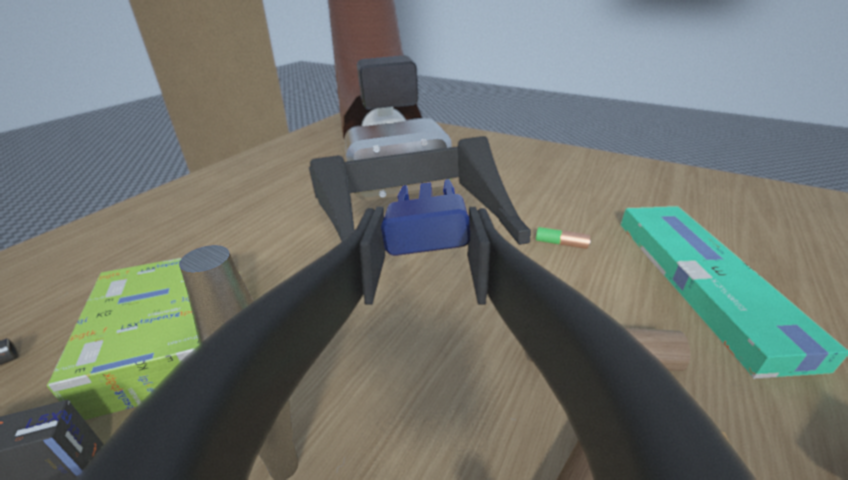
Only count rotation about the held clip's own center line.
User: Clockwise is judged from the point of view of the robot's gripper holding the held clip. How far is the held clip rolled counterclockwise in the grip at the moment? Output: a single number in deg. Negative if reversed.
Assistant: 8
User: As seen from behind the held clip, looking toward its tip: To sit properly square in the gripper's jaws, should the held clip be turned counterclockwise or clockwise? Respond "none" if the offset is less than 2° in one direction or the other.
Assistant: Clockwise
